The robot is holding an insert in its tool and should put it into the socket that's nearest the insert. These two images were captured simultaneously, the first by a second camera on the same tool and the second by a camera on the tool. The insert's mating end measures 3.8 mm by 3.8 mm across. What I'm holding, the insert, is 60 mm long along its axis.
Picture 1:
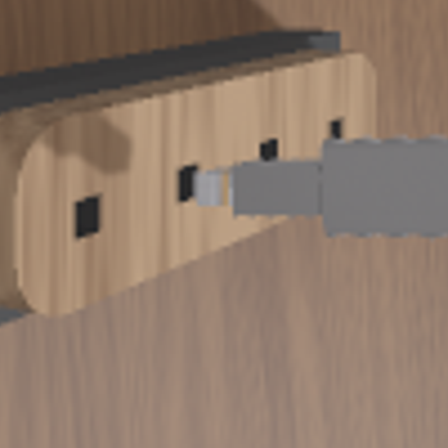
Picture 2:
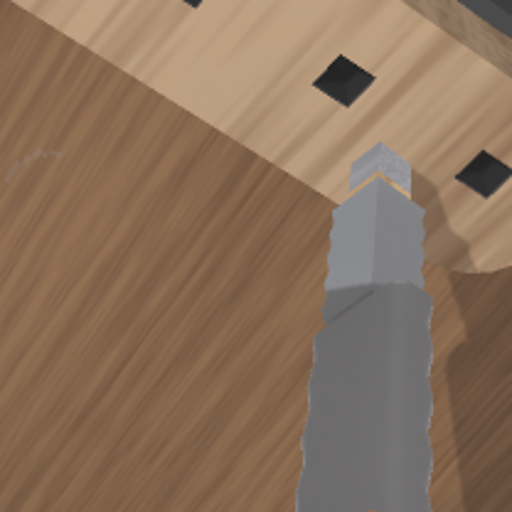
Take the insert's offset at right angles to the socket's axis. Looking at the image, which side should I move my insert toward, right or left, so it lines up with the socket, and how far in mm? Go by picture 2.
Left, 3.2 mm
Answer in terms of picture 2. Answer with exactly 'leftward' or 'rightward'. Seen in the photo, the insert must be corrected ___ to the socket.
leftward
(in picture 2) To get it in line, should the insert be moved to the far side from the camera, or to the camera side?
To the camera side, 4.3 mm.
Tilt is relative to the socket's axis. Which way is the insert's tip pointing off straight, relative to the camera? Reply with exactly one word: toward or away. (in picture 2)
toward
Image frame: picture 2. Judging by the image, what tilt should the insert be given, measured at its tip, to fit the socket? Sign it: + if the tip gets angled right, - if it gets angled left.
-4°
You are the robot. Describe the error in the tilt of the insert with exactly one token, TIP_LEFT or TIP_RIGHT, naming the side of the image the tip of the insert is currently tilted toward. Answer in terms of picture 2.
TIP_RIGHT
